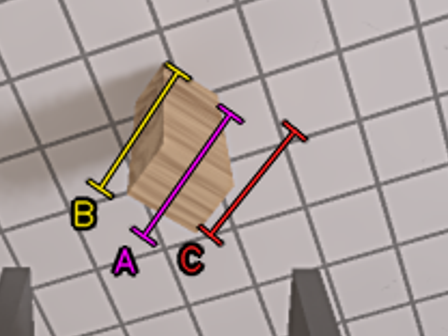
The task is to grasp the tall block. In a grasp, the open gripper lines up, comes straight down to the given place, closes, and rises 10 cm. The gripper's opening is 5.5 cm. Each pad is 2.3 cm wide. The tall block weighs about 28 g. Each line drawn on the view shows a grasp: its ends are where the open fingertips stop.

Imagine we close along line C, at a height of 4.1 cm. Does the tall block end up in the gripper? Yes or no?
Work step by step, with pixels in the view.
Open fingertips: [210, 235] and [294, 131]
Way in: clear.
Between the pads: nothing. They close 0.8 cm to the side of it.
Answer: No
